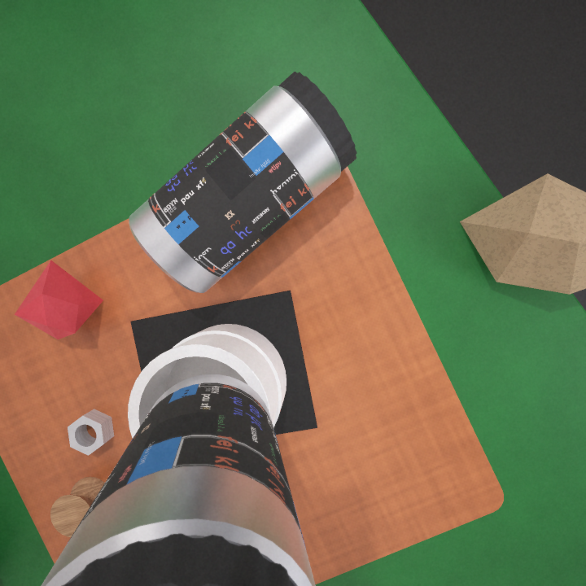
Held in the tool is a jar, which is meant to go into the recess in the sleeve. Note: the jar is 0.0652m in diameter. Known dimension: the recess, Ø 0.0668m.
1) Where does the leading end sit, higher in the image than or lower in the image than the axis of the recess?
Lower
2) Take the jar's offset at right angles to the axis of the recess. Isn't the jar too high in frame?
No
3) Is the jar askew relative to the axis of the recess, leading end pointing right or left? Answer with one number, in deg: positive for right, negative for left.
-13.8
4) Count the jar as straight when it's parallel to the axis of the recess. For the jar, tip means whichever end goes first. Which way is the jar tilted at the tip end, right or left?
Left
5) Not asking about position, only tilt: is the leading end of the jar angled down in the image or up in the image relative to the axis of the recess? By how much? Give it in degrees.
Down, 0.4°
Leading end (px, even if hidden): (209, 435)
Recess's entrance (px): (198, 417)
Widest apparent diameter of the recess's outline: 122 px
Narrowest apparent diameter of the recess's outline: 117 px
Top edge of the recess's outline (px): (197, 356)
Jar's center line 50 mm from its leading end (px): (201, 491)
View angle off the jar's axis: 23.4°
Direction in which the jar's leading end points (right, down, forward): [-0.17, -0.04, 0.98]
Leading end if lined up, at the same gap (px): (191, 424)
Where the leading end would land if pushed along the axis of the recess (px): (215, 427)
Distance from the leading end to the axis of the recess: 11.0 mm
